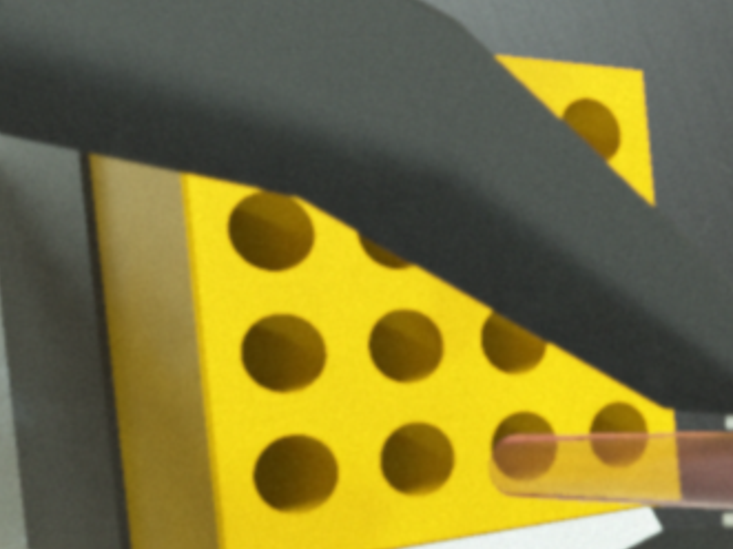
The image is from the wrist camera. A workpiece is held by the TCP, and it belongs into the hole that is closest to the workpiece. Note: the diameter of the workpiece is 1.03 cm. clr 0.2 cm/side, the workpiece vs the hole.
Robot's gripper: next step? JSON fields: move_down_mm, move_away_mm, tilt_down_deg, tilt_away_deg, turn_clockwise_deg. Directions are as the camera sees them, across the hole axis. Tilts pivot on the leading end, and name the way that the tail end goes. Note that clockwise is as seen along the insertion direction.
{"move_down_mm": -1.1, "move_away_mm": 0.8, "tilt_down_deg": 0, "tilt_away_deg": 0, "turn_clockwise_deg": 0}
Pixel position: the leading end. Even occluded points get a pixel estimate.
x=515, y=466
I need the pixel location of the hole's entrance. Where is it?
x=418, y=459
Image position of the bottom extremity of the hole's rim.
x=416, y=497
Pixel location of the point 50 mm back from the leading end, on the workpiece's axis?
x=685, y=469
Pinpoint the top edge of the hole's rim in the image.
x=419, y=421
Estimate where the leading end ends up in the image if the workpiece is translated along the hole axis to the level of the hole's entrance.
x=413, y=464
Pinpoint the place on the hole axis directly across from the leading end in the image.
x=519, y=459
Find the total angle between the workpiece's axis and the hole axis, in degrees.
0°
